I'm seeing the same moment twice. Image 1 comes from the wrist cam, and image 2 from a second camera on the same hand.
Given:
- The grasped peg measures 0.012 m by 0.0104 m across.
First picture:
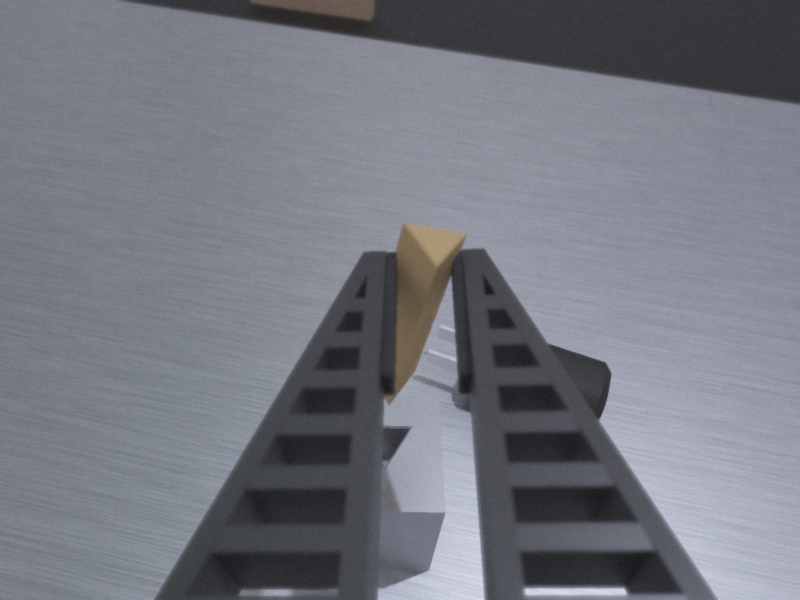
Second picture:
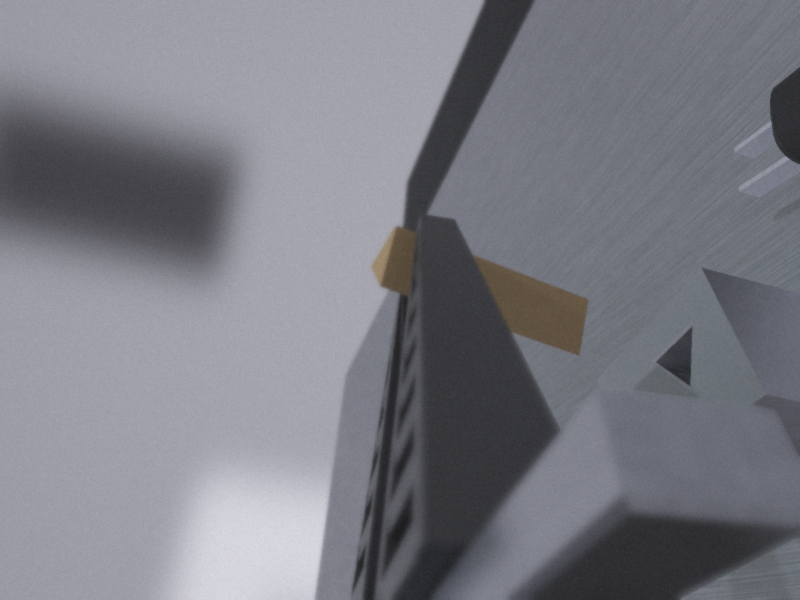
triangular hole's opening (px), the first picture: [385, 439]
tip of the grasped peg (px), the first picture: [389, 381]
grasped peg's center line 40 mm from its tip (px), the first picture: [431, 254]
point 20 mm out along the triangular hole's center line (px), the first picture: [388, 396]
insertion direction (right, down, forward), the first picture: [-0.07, 0.68, 0.73]
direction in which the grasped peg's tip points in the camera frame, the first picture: [-0.21, 0.67, 0.71]
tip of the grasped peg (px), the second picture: [574, 329]
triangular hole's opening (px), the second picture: [677, 357]
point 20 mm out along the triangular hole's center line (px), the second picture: [594, 339]
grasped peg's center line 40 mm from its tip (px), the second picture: [398, 265]
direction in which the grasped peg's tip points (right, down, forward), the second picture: [0.90, 0.31, 0.30]
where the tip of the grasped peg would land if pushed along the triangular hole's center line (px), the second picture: [674, 352]
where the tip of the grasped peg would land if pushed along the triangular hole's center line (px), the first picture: [385, 434]
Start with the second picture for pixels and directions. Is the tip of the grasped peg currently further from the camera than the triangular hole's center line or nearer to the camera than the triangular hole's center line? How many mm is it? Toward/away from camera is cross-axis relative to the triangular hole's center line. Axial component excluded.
further, 1.1 mm
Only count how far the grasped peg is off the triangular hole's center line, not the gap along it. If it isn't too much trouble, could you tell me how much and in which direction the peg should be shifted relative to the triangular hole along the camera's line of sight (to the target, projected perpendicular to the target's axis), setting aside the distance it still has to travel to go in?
1.1 mm toward the camera
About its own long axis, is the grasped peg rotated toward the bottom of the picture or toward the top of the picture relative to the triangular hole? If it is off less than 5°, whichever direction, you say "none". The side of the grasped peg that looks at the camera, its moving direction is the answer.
none
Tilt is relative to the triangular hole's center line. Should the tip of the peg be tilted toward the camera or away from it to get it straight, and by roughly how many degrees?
Toward the camera, 6°
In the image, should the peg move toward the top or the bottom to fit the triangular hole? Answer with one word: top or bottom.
bottom
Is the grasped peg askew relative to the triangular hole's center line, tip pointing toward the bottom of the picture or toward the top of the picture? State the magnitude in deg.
down, 6°
